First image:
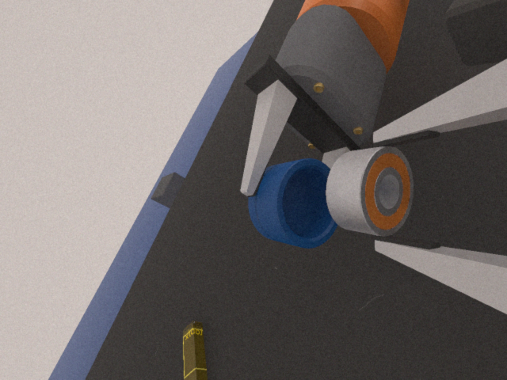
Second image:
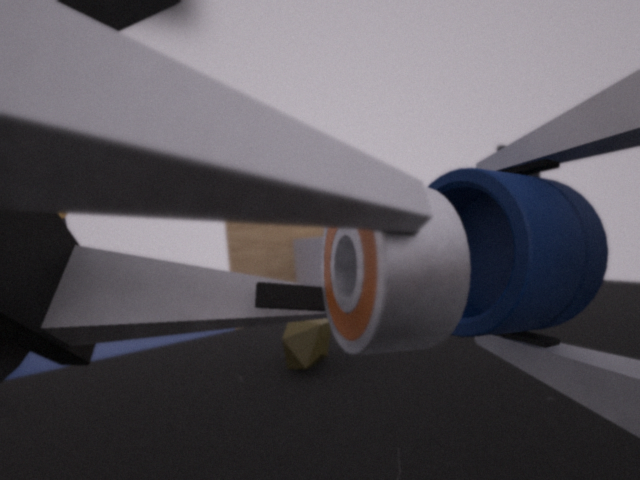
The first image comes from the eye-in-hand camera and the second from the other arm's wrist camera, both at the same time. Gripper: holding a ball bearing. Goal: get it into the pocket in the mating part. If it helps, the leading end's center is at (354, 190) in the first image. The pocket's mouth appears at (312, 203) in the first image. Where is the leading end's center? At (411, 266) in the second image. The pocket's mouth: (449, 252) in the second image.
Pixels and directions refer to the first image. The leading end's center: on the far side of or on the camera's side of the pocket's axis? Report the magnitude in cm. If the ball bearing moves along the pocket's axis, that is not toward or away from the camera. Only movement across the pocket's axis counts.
far side, 0.61 cm
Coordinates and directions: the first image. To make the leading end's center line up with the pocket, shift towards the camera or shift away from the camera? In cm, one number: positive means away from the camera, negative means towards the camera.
-0.61
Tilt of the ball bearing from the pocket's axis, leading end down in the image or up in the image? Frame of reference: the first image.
up
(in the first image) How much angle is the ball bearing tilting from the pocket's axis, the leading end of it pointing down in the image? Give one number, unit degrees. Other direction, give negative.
-3
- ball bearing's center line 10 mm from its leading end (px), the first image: (378, 191)
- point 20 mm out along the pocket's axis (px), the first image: (352, 204)
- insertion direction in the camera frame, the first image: [-0.52, -0.01, 0.85]
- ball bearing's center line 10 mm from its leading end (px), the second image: (364, 266)
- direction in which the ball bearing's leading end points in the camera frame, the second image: [0.96, 0.01, 0.29]
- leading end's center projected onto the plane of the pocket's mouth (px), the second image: (474, 266)
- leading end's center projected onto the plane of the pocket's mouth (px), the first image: (322, 191)
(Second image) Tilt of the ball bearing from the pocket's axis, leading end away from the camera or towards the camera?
towards
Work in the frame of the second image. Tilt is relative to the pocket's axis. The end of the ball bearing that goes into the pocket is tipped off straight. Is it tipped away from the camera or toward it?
toward
